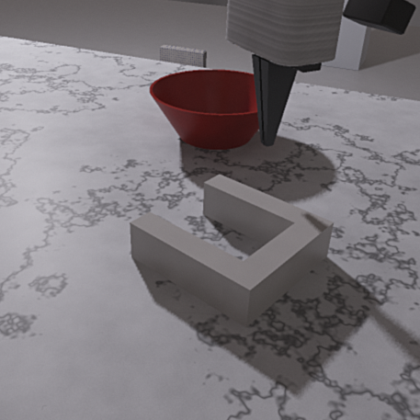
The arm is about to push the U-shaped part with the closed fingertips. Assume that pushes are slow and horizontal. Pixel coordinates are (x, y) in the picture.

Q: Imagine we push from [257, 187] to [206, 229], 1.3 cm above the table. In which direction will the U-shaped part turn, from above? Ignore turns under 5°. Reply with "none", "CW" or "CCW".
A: CCW
